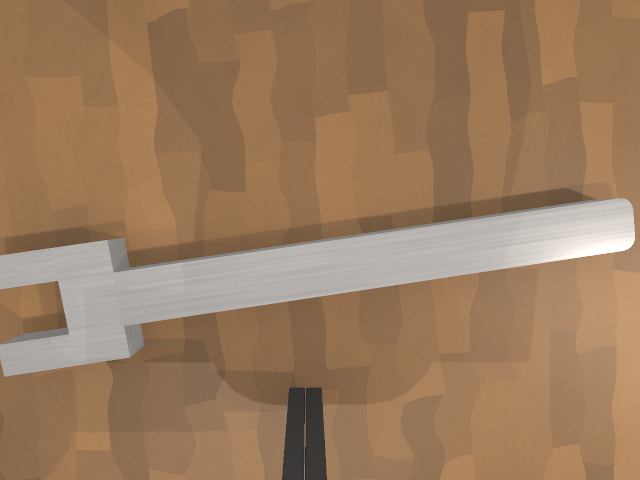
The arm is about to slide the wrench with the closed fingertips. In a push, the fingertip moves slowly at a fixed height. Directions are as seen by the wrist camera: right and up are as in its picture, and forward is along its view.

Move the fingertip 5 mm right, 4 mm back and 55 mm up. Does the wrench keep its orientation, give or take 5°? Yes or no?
No

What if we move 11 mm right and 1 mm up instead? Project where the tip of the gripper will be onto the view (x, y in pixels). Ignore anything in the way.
[344, 399]

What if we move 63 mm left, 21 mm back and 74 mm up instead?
[12, 111]

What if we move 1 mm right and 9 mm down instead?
[307, 436]
